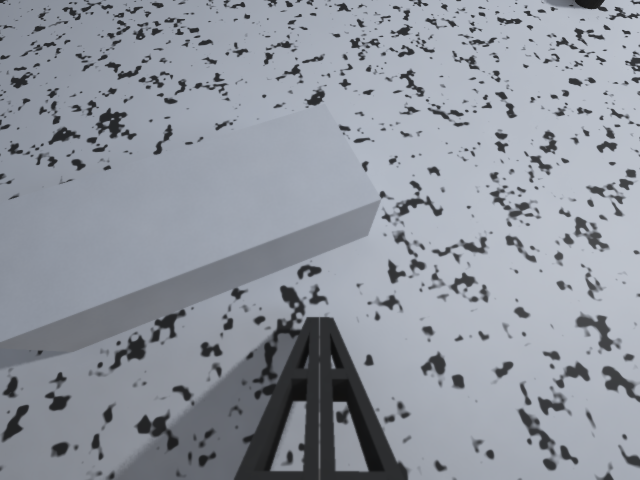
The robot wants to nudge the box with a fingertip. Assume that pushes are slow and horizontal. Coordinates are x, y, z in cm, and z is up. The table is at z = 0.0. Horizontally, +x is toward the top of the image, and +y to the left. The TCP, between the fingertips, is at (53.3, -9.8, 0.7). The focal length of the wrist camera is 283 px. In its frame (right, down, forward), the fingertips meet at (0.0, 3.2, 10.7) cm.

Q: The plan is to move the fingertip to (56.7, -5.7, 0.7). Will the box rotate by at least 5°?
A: No

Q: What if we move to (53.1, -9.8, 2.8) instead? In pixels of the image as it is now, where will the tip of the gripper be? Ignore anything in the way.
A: (319, 323)
